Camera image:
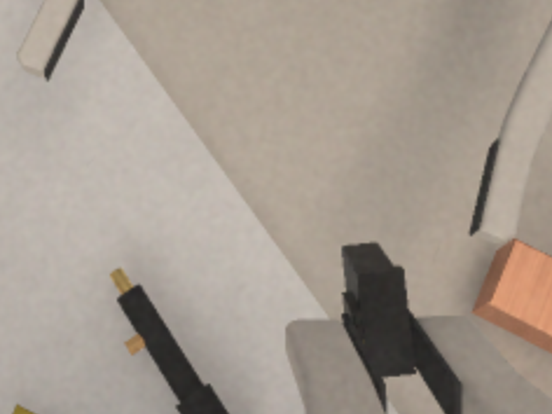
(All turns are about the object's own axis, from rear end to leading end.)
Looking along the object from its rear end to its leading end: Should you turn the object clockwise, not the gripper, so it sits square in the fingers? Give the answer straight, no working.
yes
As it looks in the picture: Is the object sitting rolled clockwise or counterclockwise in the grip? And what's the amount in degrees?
5° counterclockwise
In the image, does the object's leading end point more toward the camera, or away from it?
away
